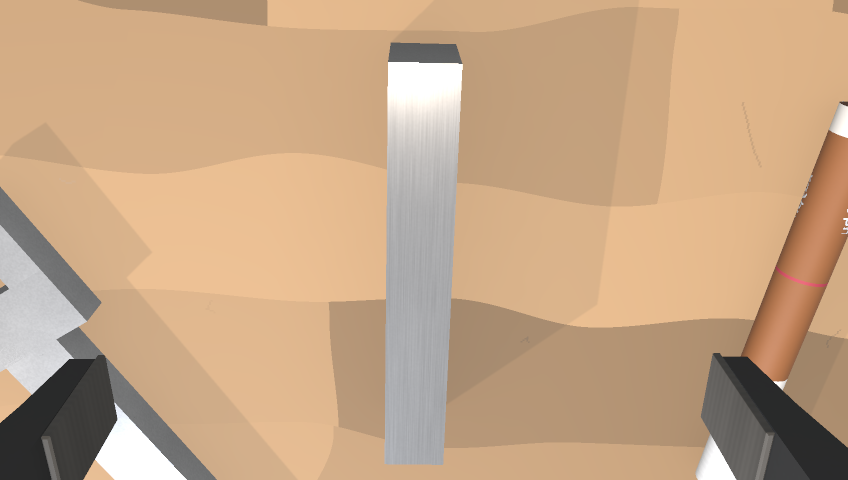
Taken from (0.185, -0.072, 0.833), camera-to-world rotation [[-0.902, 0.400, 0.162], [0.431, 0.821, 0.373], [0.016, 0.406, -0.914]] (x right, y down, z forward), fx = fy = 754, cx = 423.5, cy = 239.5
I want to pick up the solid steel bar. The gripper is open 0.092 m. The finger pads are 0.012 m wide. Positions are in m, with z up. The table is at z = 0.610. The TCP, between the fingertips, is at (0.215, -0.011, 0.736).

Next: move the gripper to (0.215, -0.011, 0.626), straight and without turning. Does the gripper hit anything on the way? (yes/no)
no

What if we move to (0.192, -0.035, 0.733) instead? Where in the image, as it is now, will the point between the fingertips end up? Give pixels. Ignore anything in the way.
(482, 186)

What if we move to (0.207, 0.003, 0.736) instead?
(496, 433)
